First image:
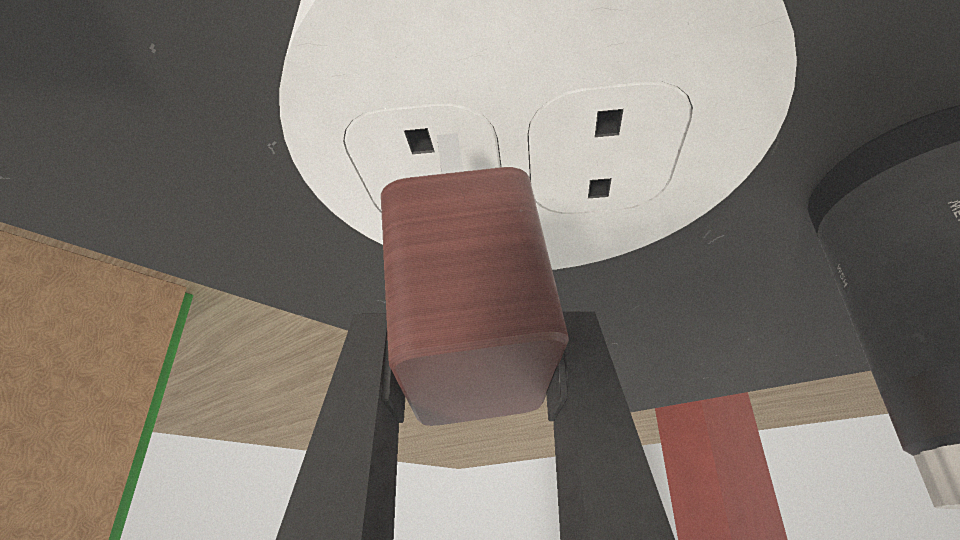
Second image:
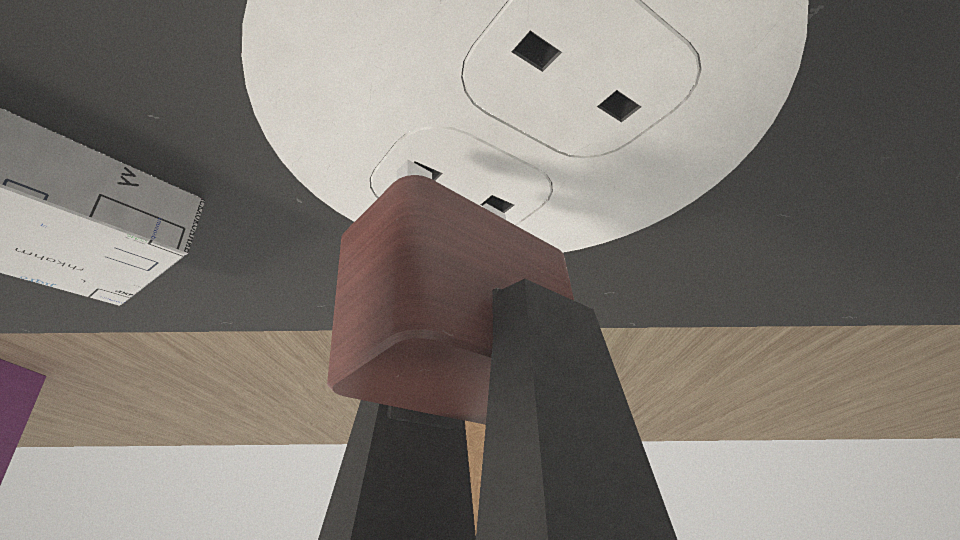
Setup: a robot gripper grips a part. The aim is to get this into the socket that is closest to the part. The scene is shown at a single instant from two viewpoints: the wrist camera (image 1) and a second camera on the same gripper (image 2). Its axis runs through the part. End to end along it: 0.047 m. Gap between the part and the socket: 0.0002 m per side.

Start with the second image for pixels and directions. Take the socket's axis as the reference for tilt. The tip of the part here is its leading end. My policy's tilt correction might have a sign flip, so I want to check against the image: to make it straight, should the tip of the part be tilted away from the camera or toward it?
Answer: The tip should be tilted toward the camera.
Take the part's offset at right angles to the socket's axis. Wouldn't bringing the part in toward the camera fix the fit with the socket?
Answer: No
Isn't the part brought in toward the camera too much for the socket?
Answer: Yes
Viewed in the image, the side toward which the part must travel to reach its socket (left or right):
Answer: Right
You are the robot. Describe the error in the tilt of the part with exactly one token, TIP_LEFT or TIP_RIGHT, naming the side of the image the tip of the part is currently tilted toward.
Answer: TIP_LEFT
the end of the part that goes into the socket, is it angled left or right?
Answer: left
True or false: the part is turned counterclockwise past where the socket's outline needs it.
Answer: False
